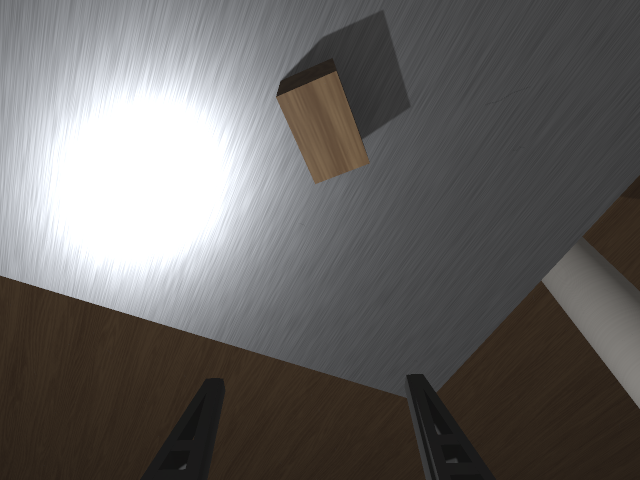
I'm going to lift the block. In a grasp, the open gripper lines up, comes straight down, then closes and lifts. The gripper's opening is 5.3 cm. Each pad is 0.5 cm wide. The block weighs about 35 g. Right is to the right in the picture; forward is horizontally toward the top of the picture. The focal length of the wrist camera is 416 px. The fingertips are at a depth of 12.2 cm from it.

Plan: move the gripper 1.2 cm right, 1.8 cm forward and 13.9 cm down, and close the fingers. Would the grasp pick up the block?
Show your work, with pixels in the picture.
Open fingertips: (285, 154) and (380, 153)
Their height above the table: 2.3 cm
Way in: clear.
The fingers overlap it by 1.4 cm from their tips.
Width at the pads: 3.3 cm
Once gripped, the pads press on it about 10° from head-on.
Weight: about 35 g
Center of mass: (323, 120), 2.0 cm horizontally from the middle of where it's gripped
The pads can hold that.
Answer: Yes.

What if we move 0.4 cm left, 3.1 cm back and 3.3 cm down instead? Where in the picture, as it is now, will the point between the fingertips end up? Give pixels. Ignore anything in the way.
(303, 365)

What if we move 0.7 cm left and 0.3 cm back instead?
(291, 389)

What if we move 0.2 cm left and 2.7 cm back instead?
(310, 436)
